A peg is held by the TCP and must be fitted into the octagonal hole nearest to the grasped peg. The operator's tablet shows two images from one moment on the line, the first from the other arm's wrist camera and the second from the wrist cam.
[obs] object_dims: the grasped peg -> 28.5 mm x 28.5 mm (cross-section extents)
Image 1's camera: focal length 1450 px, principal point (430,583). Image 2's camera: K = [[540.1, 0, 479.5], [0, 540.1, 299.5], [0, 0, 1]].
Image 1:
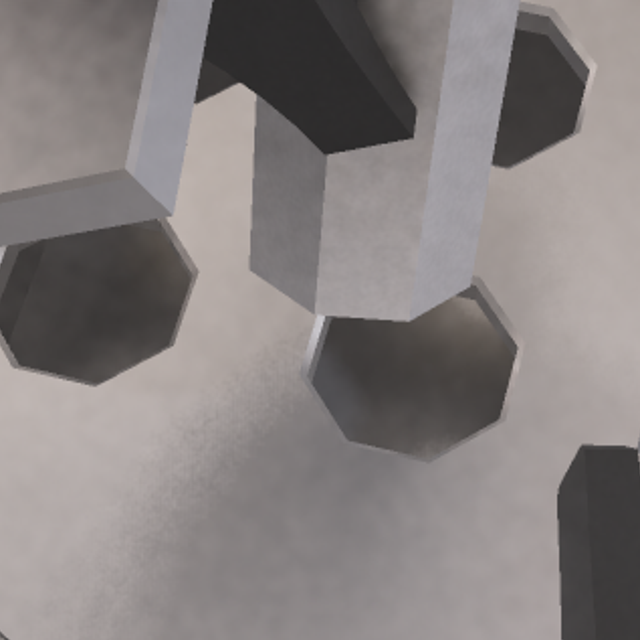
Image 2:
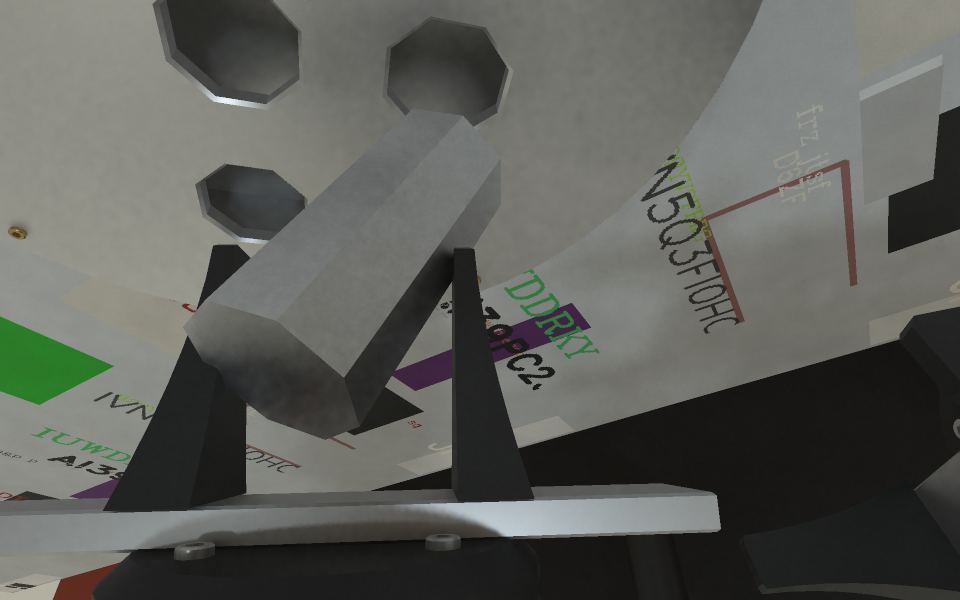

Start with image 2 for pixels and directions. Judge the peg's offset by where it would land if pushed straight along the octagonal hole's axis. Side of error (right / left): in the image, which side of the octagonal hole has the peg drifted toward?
Left
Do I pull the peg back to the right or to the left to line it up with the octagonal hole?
right
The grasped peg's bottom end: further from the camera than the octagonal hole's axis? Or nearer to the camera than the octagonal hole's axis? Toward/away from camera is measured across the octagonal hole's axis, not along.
Further
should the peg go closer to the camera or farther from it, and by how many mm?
closer to the camera, 6.4 mm
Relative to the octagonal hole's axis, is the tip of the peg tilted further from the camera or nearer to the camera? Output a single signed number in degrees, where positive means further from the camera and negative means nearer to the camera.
6.8
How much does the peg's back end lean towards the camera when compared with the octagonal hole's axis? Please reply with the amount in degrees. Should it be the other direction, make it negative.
6.8
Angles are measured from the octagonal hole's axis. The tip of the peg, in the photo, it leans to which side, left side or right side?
right
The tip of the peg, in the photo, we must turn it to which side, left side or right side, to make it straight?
left
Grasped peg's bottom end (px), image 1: (360,251)
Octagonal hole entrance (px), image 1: (412,358)
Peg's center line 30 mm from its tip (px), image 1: (382,34)
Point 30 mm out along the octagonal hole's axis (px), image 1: (407,249)
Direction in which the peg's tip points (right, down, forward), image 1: [-0.12, 0.68, 0.73]
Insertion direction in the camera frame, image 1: [0.01, 0.32, 0.95]
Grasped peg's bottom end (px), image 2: (442,171)
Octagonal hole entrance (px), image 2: (447,84)
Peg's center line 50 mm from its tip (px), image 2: (322,315)
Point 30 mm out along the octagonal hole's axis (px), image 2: (449,157)
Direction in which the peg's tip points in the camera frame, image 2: [0.36, -0.65, 0.67]
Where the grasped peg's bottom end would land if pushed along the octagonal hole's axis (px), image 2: (442,107)
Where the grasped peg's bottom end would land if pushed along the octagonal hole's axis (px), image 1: (370,347)
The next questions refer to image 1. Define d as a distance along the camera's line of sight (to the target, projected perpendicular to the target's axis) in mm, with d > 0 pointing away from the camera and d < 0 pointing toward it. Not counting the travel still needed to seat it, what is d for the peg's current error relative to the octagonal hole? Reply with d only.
2.3
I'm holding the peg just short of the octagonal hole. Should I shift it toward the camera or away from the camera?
I should shift it toward the camera.
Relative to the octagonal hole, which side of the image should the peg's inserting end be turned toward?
Right
